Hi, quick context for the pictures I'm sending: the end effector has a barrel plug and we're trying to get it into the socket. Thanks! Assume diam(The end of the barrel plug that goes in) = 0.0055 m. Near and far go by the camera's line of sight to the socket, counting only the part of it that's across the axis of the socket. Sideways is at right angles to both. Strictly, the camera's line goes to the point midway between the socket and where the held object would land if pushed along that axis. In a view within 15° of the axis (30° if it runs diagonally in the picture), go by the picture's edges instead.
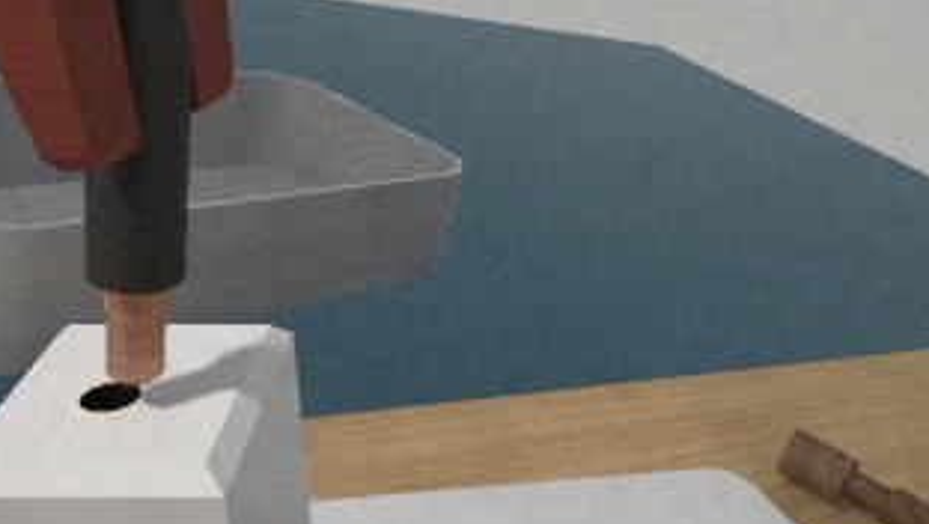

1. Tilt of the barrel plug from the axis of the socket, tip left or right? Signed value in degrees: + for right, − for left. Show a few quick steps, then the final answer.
Tip at (135, 375)
30 mm back along its center line: (137, 77)
If it were straight, that would be at (88, 75)
The difference has a component of 48.2 px right
At about 12.15 px/mm, that's 48.2 / 12.15 = 4.0 mm
Its tail end leans asin(4.0 / 30) = 8° that way, so its tip points left
Answer: -8

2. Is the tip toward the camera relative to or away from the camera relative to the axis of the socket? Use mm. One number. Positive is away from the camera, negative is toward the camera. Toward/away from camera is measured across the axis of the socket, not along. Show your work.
Tip at (135, 375), socket at (110, 397)
Gap along the axis ≈ 3.1 mm
Pushed straight in, it lands at (139, 403)
Its miss has a component of 11.4 px toward the camera
Scale that way ≈ 4.97 px/mm
Offset = 11.4 / 4.97 = 2.3 mm
Answer: -2.3

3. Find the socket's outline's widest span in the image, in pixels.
64 px

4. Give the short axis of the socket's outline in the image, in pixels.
29 px

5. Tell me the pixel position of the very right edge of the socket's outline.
(141, 391)

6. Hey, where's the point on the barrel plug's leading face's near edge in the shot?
(137, 386)

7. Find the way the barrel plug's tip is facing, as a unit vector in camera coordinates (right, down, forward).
[-0.14, 0.92, 0.37]
